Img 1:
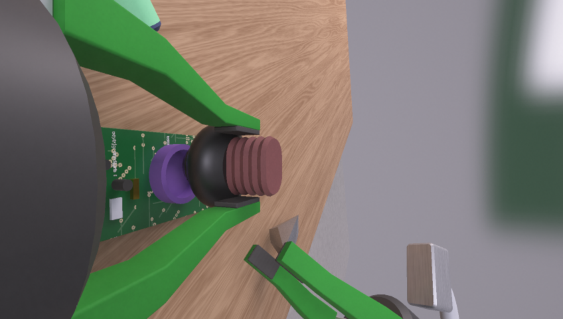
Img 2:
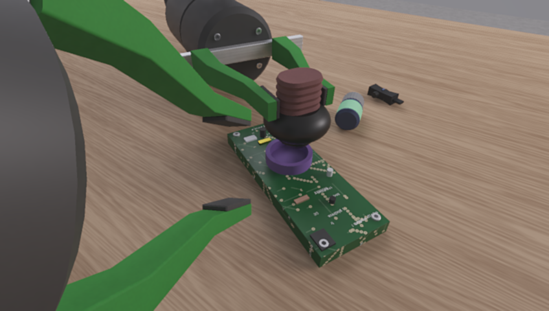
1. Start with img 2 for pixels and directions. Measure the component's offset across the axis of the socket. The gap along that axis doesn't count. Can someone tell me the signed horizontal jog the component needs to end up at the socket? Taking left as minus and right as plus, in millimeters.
-4 mm
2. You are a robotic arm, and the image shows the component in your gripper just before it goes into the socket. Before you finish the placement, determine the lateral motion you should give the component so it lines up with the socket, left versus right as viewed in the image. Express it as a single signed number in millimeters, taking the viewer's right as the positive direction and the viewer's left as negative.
-4 mm
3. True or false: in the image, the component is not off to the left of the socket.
True
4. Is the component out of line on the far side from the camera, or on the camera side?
On the far side from the camera, 3 mm.
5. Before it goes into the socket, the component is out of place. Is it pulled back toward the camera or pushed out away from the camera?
Pushed out
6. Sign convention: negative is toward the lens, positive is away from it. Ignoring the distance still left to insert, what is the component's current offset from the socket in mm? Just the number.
3
